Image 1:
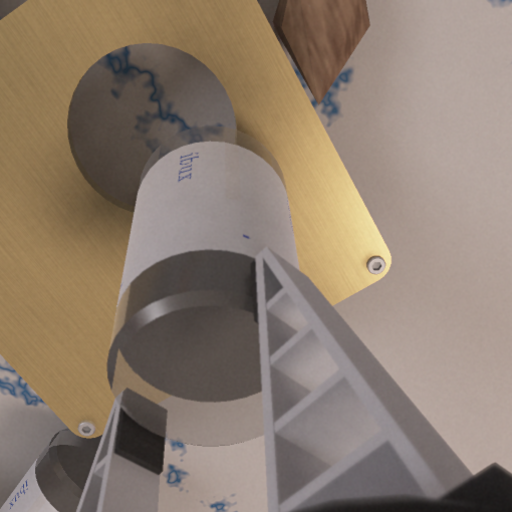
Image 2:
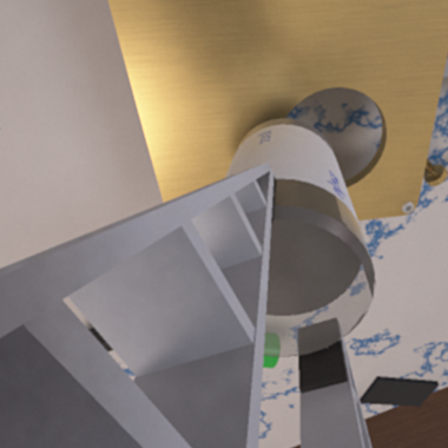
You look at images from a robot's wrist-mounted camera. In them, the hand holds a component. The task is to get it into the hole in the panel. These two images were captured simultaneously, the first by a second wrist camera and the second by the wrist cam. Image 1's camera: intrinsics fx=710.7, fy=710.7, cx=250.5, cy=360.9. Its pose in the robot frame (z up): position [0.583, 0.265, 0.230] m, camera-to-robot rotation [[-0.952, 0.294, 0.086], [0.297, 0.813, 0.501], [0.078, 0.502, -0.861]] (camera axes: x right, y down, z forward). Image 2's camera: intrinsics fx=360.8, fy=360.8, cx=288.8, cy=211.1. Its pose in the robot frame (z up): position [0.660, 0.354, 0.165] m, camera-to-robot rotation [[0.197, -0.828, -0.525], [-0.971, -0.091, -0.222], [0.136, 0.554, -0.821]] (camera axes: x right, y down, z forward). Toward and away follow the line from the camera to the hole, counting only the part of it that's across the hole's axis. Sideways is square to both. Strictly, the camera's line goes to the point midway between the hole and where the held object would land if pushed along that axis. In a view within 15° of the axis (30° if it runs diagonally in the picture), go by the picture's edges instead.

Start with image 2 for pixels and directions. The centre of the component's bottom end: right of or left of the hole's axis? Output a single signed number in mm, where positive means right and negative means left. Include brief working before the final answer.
Leading end at (284, 167), hole at (333, 143)
Gap along the axis ≈ 6.2 mm
Pushed straight in, it lands at (283, 161)
Its miss has a component of 52.7 px left
Scale that way ≈ 2.38 px/mm
Offset = 52.7 / 2.38 = 22.1 mm
Final answer: -22.1
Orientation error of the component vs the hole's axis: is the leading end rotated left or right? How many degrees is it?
4 degrees right
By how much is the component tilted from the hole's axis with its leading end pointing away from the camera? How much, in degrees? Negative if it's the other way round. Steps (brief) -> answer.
Leading end at (284, 167)
50 mm back along its center line: (283, 228)
If it were straight, that would be at (306, 244)
The difference has a component of 22.2 px towards the camera
At about 2.71 px/mm, that's 22.2 / 2.71 = 8.2 mm
Its tail end leans asin(8.2 / 50) = 9° that way, so its leading end points away from the camera
Final answer: 9
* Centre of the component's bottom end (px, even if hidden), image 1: (213, 194)
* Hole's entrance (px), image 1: (153, 134)
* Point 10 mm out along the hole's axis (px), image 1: (151, 143)
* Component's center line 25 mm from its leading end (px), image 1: (212, 240)
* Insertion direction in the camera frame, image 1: [-0.08, -0.50, 0.86]
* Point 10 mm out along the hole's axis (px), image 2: (338, 153)
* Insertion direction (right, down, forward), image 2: [-0.14, -0.55, 0.82]
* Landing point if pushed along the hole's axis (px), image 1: (212, 187)
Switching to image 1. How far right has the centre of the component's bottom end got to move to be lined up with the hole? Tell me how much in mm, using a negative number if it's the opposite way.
-16.0
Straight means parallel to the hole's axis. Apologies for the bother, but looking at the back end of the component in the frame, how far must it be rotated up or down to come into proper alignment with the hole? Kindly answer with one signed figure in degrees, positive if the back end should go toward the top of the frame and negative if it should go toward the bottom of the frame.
+10°
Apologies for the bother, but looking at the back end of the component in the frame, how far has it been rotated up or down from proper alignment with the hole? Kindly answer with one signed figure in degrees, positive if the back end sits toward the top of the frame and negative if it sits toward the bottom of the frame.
-10°
